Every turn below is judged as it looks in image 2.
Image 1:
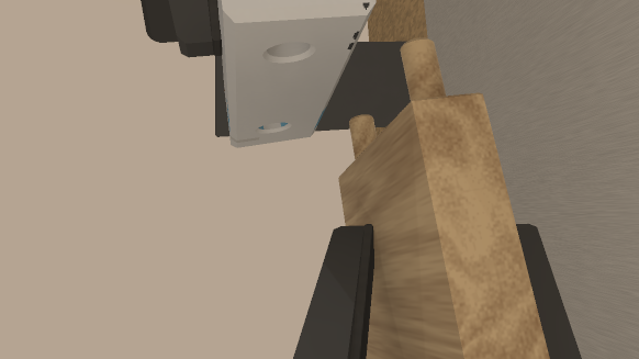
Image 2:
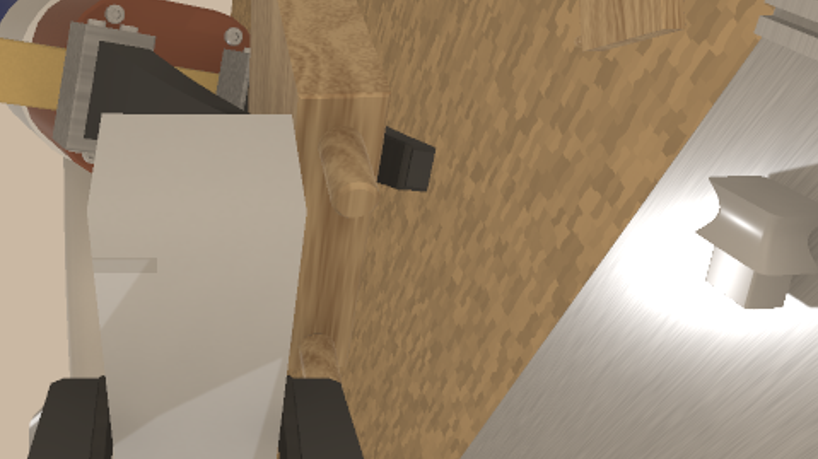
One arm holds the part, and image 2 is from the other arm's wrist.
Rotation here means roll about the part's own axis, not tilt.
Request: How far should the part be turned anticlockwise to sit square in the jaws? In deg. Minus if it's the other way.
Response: -21
